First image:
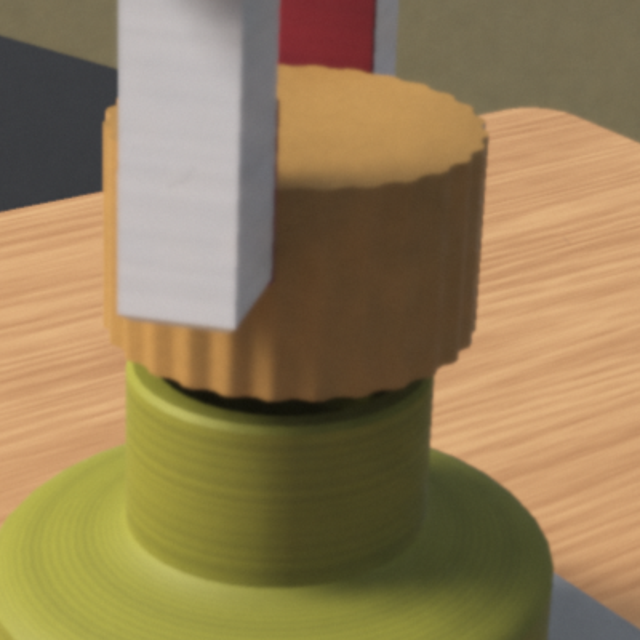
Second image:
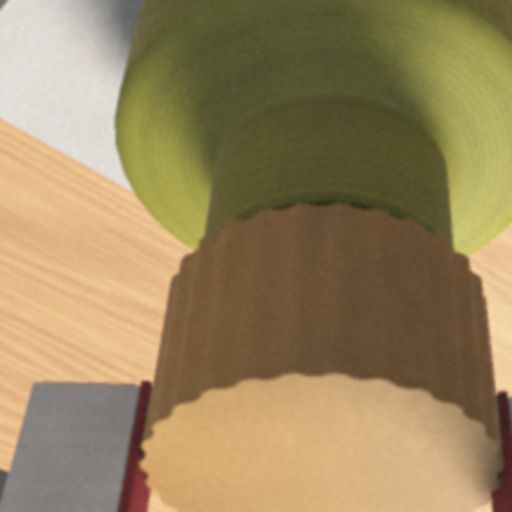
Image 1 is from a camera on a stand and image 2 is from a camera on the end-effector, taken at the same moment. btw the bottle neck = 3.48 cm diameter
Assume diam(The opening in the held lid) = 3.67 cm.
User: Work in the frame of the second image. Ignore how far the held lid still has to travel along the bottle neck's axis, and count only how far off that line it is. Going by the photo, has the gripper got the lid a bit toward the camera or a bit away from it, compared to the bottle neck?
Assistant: A bit toward the camera, 1 mm.
